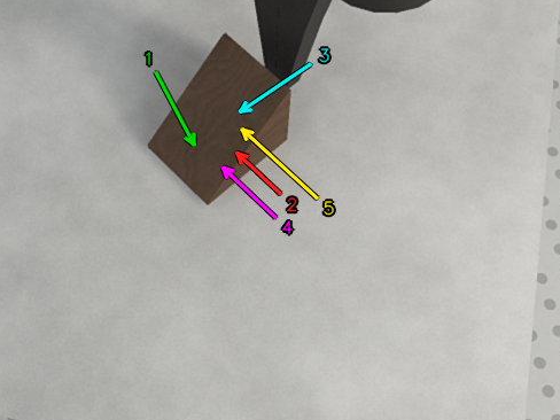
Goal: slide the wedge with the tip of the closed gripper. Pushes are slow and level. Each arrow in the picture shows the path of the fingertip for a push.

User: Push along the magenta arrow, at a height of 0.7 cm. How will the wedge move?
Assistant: It slides, and turns clockwise by about 15° (seen from above).
